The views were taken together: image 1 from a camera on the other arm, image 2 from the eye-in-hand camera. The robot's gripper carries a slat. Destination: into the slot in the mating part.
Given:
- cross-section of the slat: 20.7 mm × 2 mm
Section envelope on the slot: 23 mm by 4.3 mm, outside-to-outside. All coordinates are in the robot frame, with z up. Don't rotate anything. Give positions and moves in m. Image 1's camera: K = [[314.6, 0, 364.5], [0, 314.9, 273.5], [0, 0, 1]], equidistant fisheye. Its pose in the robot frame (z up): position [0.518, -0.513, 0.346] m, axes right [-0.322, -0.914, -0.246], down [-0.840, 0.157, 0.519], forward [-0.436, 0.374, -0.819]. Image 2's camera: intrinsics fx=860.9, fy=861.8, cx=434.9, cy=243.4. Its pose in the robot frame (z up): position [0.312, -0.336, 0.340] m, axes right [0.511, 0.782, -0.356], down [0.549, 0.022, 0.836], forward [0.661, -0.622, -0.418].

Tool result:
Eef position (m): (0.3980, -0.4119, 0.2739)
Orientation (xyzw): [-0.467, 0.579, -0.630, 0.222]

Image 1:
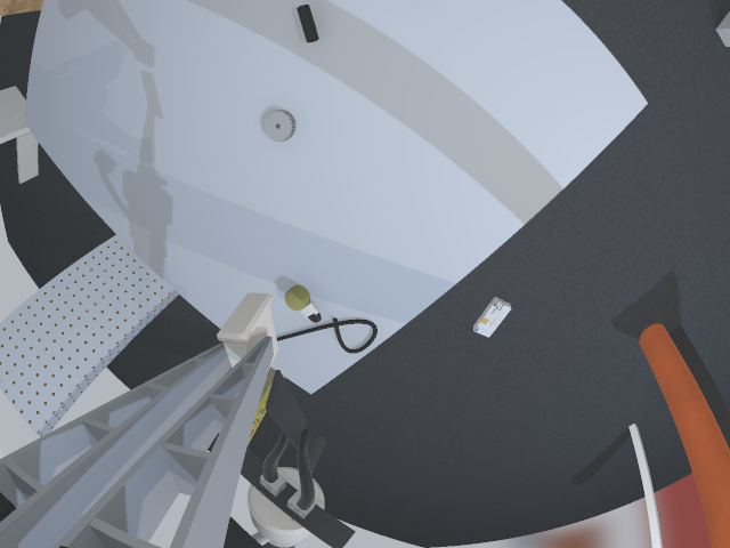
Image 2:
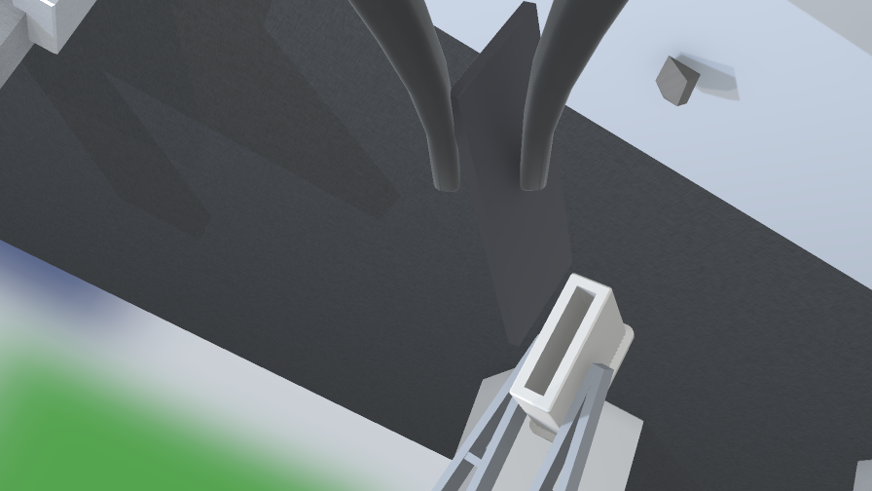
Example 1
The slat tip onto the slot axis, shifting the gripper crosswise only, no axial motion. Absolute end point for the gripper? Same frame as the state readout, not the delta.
(0.3987, -0.4104, 0.2760)

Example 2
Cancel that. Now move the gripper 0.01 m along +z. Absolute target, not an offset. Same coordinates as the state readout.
(0.3980, -0.4119, 0.2839)
